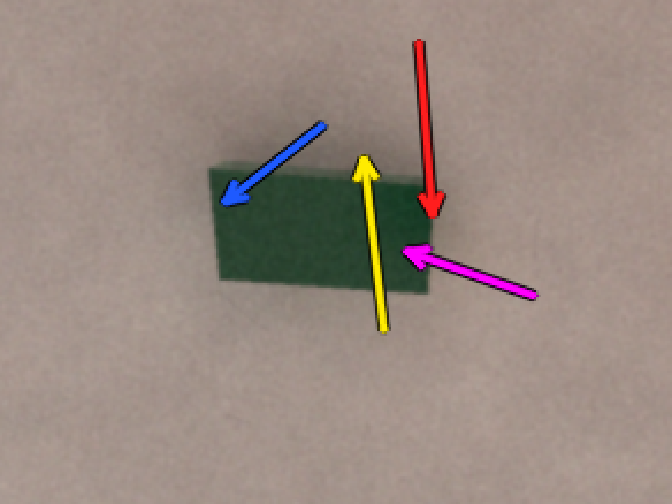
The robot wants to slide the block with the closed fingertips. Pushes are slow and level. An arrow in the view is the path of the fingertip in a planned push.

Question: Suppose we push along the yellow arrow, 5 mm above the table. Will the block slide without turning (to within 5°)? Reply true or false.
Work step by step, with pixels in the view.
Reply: The push goes from (383, 329) to (363, 159).
In the view, it goes mostly up.
The center of mass is at (327, 228).
The push's line passes right of the center of mass.
Pushing up, right of the center of mass, turns it counterclockwise.
Answer: false
